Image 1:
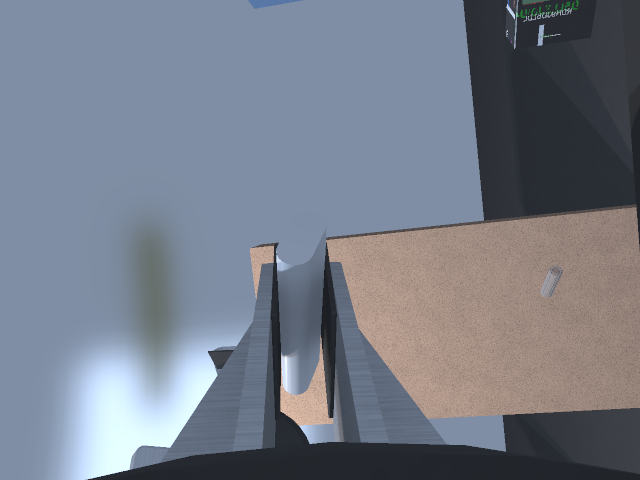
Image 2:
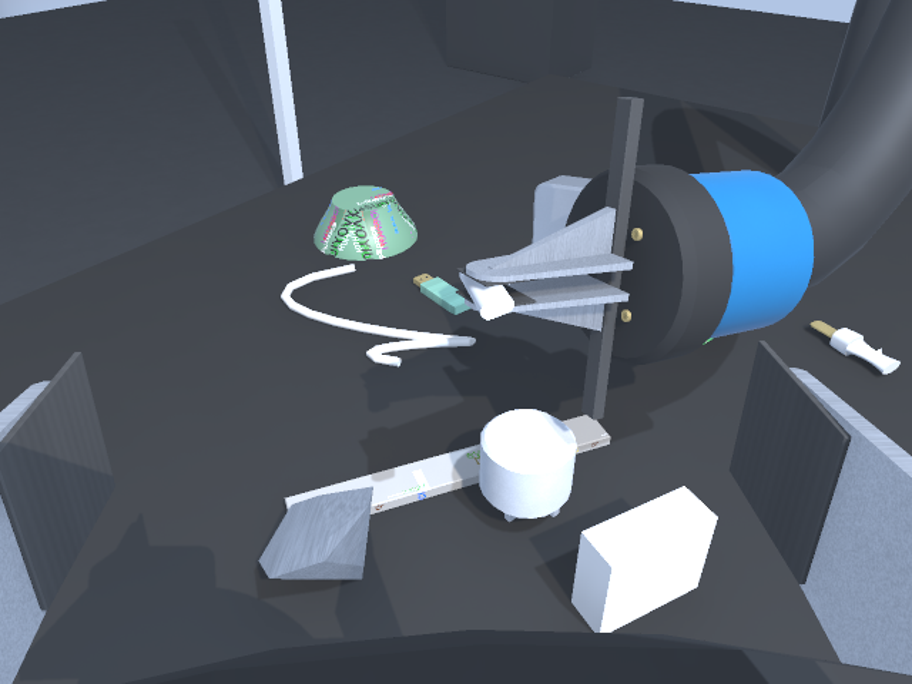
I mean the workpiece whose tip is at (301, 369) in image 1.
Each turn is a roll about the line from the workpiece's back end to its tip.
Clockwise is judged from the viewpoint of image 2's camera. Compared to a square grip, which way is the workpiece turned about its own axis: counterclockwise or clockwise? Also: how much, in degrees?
counterclockwise, 22°

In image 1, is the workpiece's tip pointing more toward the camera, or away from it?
away

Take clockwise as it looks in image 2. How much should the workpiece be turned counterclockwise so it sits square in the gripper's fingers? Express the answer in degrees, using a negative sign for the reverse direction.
-22

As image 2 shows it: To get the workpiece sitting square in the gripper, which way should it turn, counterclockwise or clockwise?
clockwise
